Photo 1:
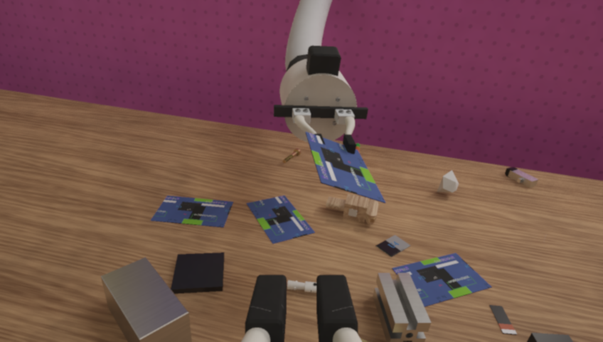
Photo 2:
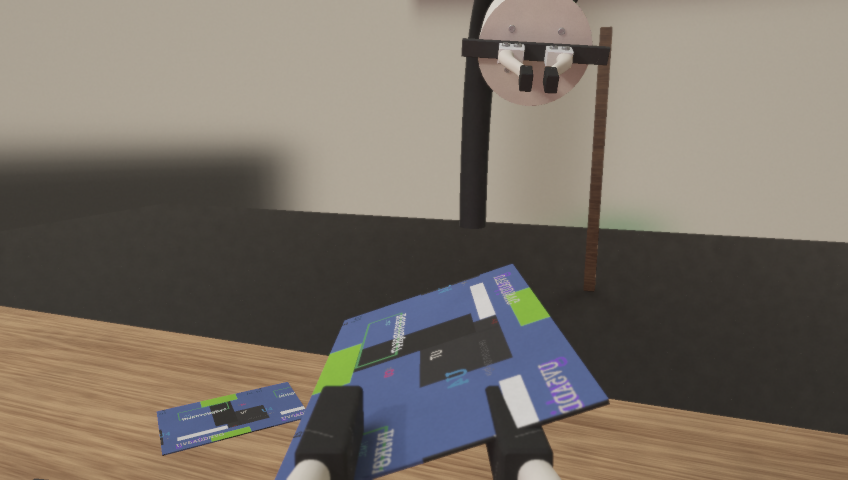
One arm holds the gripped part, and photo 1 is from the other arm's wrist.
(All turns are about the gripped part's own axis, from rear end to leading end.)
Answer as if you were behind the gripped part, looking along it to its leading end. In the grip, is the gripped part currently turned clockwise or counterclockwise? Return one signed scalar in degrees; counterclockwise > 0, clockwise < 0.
+19
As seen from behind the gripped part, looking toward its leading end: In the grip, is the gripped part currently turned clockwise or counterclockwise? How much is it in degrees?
counterclockwise, 19°
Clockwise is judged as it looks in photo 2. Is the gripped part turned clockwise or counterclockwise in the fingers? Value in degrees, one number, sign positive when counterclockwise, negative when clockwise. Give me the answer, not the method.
+19
